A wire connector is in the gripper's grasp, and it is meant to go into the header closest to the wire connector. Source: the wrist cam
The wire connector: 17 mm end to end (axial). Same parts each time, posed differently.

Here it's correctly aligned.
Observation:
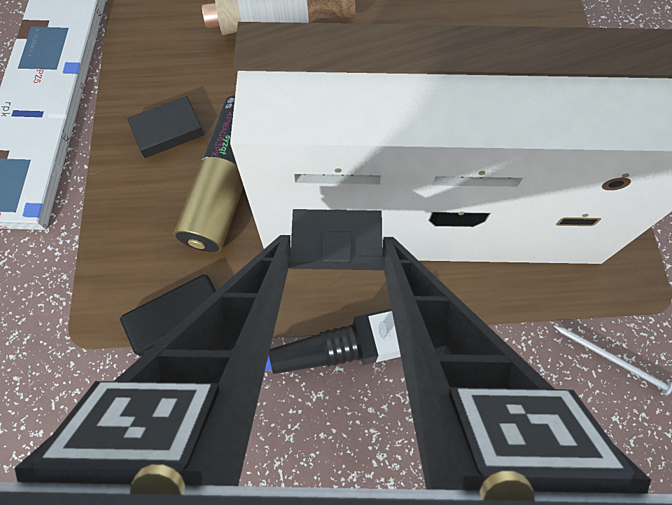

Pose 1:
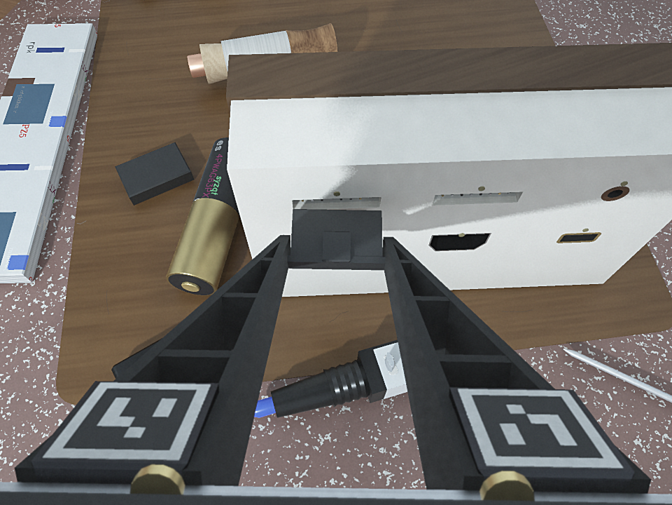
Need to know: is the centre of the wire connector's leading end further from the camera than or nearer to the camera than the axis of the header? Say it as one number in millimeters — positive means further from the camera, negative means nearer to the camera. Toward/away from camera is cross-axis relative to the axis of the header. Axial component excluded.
0.1
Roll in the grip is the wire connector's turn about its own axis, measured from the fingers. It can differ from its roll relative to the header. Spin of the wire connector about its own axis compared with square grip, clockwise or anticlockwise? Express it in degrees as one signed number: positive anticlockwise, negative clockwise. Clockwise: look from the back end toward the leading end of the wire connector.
0
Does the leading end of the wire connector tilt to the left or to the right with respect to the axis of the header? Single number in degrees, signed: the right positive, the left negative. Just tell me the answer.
4
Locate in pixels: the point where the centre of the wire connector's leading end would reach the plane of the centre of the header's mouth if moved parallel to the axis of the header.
(336, 204)
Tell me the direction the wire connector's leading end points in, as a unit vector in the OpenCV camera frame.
[0.02, -0.93, 0.37]

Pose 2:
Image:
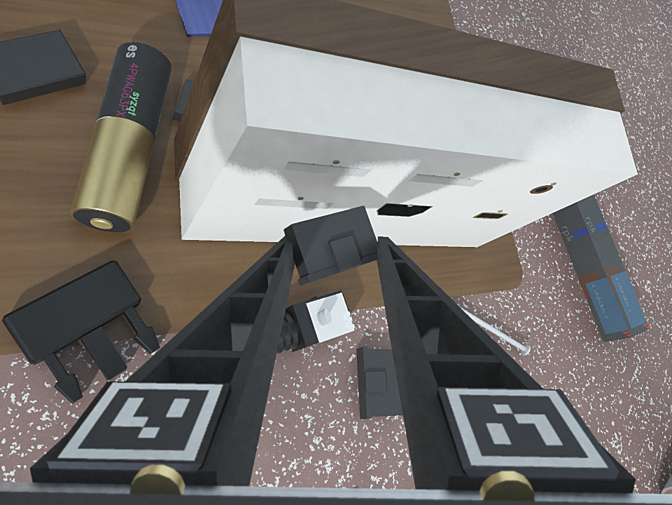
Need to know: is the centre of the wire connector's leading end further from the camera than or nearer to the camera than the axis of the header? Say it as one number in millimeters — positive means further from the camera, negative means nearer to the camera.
4.8
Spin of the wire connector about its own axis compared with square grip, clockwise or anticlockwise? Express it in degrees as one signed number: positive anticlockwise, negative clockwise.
-32
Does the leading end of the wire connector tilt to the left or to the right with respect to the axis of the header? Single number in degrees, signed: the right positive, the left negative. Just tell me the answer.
-13
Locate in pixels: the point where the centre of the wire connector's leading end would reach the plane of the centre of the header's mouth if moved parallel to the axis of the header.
(320, 177)
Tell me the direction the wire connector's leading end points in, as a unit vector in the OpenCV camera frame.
[-0.33, -0.94, 0.06]

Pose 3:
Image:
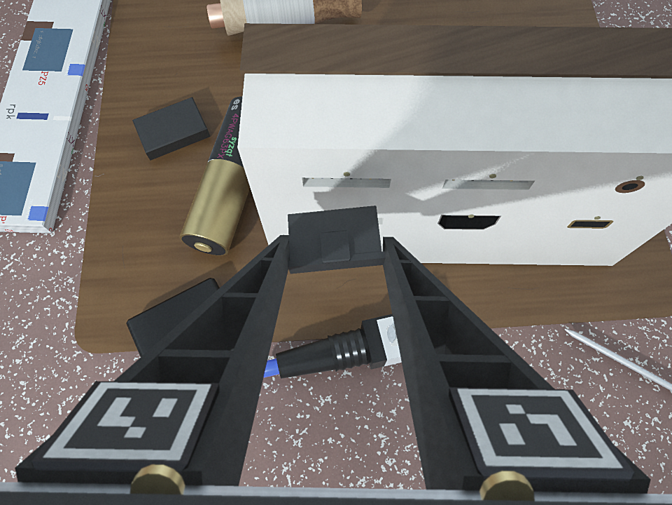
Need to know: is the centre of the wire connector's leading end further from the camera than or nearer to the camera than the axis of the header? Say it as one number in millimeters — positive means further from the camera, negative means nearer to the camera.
1.6
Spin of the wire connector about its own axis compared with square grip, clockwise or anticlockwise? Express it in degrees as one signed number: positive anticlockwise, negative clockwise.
3
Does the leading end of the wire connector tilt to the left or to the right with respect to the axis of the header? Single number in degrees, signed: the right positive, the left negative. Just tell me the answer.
-6
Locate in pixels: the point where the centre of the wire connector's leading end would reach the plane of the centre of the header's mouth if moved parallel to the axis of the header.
(332, 185)
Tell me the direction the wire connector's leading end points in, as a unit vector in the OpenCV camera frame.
[-0.08, -0.93, 0.37]
